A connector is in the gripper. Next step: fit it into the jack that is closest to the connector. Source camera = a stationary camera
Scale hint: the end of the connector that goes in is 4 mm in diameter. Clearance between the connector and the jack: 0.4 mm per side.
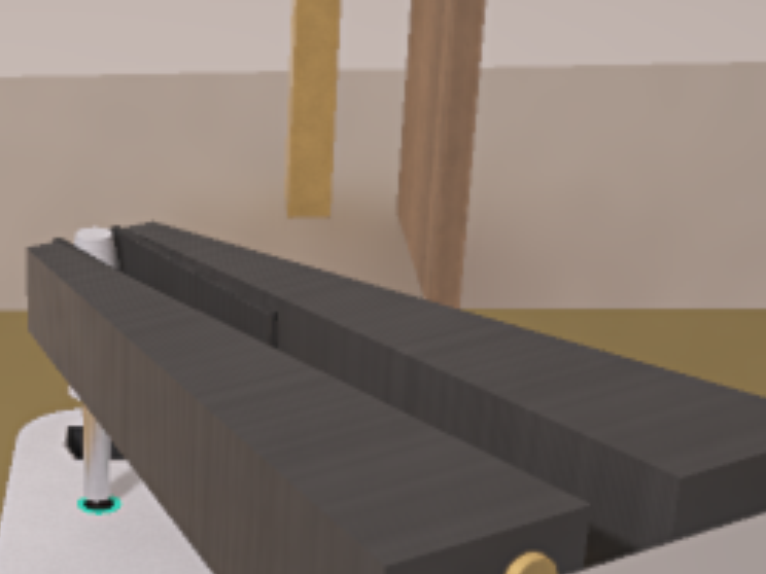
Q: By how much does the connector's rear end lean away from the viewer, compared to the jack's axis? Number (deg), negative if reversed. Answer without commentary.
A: 0

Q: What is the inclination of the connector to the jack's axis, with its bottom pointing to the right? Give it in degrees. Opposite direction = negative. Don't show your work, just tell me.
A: 0
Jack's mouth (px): [99, 504]
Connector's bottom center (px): [96, 498]
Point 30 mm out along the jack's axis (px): [97, 321]
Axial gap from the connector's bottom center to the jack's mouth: 1.0 mm
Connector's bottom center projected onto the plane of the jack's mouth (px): [97, 504]
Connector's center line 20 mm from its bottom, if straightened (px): [95, 378]
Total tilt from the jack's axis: 0°
